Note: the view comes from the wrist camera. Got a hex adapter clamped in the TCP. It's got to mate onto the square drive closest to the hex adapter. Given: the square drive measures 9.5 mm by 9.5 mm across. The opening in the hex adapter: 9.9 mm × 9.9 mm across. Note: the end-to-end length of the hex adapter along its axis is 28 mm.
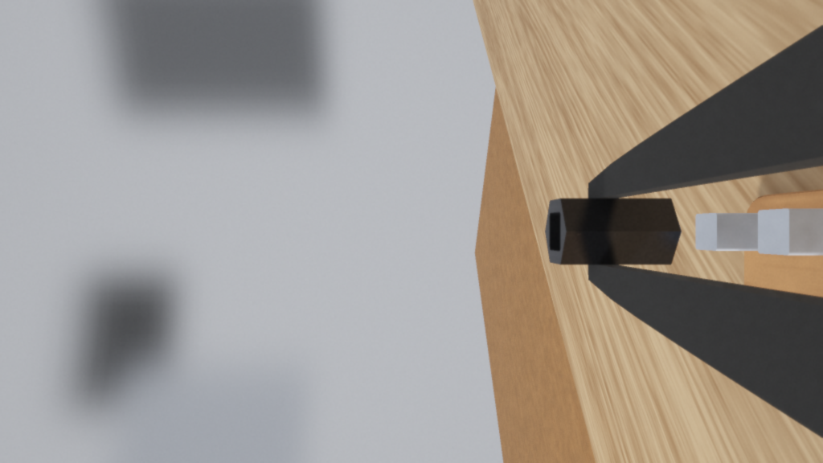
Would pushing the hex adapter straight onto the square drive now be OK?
Yes. It's lined up and straight, so push it straight on.
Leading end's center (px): (662, 231)
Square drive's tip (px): (705, 231)
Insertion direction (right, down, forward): [1.00, 0.00, 0.01]
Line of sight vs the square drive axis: 60.1 deg
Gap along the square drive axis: 11.2 mm
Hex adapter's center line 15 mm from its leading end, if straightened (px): (604, 231)
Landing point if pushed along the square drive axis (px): (706, 231)
